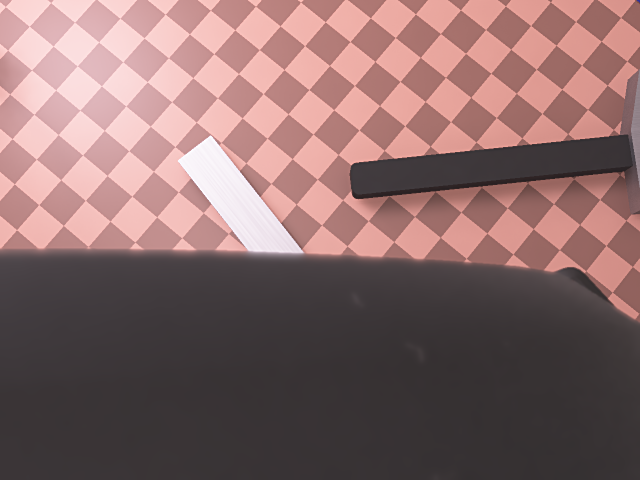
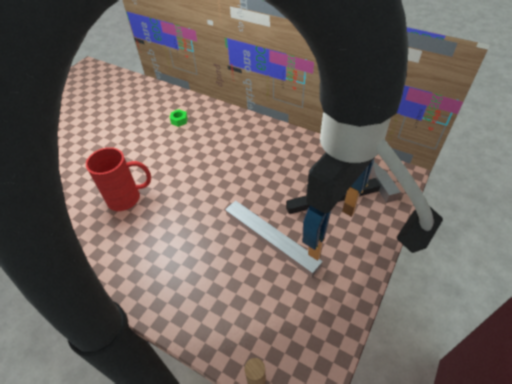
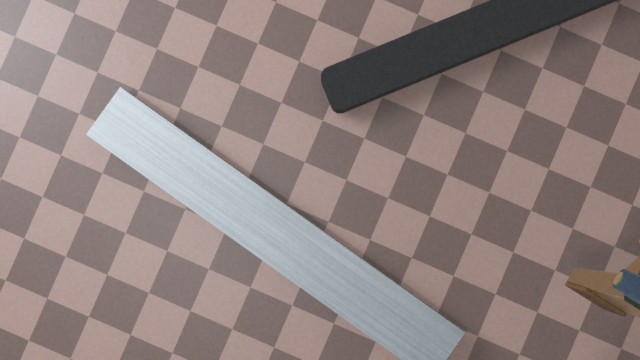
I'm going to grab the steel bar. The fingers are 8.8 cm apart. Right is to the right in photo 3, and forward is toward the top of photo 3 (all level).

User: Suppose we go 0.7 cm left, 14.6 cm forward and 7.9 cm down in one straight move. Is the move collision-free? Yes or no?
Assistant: Yes
